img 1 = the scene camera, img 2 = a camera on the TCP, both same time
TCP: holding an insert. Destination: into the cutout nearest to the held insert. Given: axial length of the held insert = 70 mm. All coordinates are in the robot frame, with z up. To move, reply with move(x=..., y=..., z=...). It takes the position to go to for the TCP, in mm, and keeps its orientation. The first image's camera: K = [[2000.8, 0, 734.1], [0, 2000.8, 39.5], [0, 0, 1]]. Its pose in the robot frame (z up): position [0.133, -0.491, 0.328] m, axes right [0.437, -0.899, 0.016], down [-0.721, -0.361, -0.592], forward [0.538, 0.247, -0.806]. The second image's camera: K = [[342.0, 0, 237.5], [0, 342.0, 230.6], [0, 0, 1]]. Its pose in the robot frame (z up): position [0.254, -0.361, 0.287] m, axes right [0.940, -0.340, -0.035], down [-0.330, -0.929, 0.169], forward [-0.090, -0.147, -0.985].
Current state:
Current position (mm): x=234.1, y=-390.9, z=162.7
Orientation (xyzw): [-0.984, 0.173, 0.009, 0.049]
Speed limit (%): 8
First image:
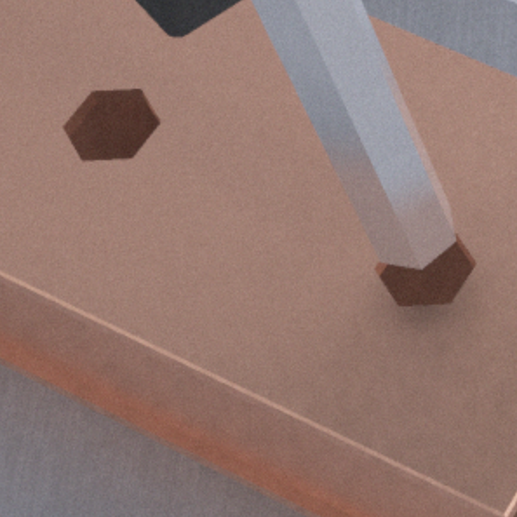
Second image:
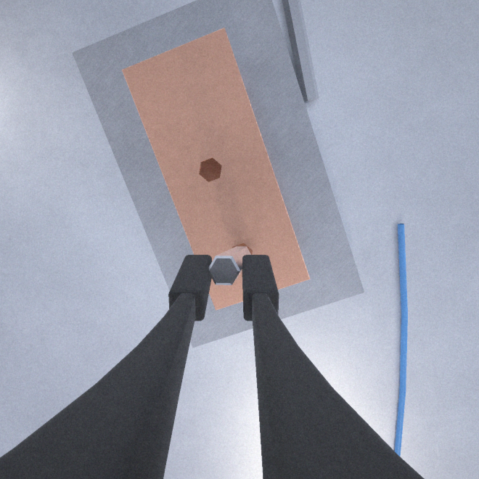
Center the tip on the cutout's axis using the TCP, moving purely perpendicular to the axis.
move(x=233.7, y=-391.6, z=162.7)
